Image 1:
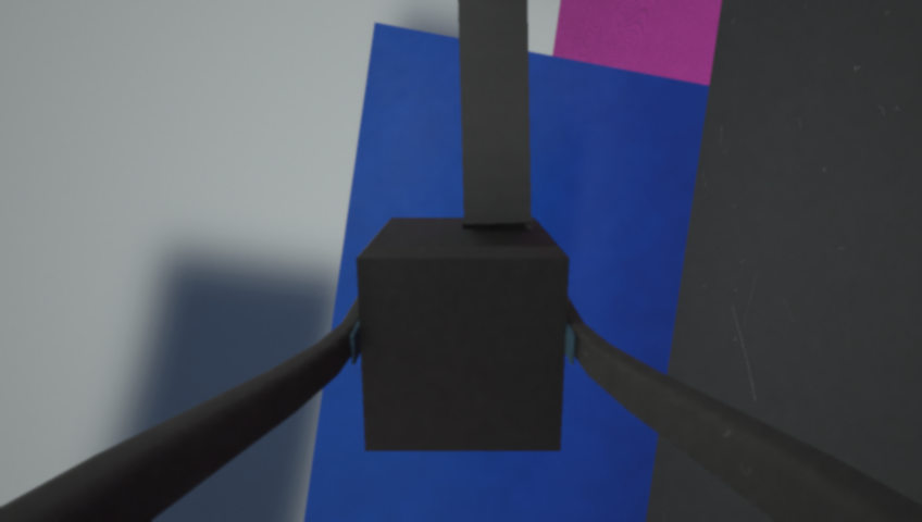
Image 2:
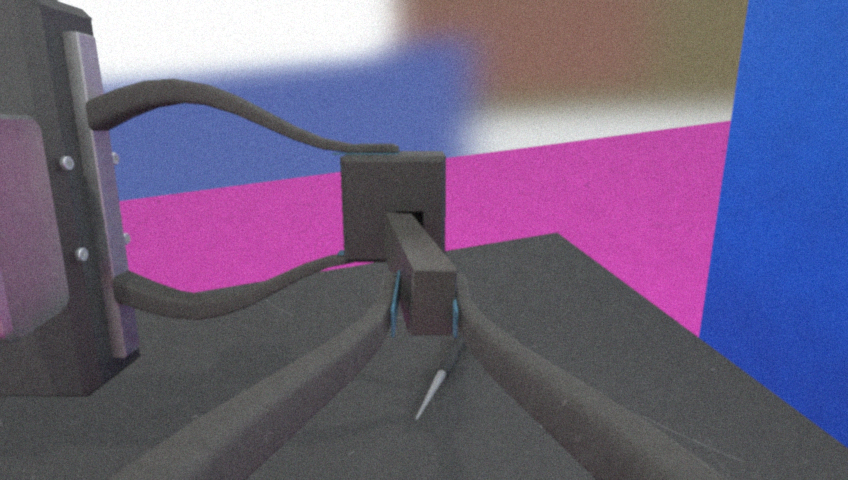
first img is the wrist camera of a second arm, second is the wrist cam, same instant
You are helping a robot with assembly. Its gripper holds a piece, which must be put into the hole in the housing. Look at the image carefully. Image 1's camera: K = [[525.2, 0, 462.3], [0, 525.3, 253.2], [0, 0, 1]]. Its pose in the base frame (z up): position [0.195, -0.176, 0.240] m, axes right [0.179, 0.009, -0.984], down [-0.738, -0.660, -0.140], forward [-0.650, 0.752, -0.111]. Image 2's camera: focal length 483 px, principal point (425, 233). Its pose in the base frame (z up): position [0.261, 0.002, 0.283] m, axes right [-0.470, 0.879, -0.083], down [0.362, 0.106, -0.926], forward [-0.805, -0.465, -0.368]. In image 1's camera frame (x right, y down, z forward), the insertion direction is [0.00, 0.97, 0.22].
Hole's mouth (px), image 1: (495, 225)
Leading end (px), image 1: (497, 224)
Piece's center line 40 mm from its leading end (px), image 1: (493, 33)
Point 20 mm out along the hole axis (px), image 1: (497, 133)
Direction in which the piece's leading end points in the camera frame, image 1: [0.03, 1.00, 0.07]
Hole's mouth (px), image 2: (410, 231)
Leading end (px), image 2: (397, 232)
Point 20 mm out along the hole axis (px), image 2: (408, 245)
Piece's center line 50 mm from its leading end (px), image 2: (415, 268)
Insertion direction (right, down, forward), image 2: [0.00, -0.21, 0.98]
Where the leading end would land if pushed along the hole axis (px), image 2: (397, 232)
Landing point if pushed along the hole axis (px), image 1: (497, 229)
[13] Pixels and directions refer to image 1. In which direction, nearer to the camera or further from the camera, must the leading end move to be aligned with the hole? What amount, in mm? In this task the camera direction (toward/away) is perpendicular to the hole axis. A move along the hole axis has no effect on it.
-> Further, 4 mm
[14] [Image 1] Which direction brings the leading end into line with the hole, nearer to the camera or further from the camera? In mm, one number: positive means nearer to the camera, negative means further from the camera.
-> -4
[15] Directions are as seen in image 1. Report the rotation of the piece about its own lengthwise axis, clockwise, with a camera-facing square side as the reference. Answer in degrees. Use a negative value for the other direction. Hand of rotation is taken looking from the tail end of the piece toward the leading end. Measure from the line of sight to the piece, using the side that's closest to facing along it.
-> 0
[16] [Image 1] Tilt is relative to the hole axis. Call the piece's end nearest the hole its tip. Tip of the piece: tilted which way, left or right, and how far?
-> 2° to the right
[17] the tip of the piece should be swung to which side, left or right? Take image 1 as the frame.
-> left
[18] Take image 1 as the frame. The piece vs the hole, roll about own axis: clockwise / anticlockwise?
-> Clockwise
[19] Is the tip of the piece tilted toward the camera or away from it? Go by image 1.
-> toward
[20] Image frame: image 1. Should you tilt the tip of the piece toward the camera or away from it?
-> away
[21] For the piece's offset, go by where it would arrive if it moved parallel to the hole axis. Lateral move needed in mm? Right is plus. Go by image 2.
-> 5 mm
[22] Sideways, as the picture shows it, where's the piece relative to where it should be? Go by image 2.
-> Too far left
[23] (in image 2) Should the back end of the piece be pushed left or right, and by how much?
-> Left, 9°
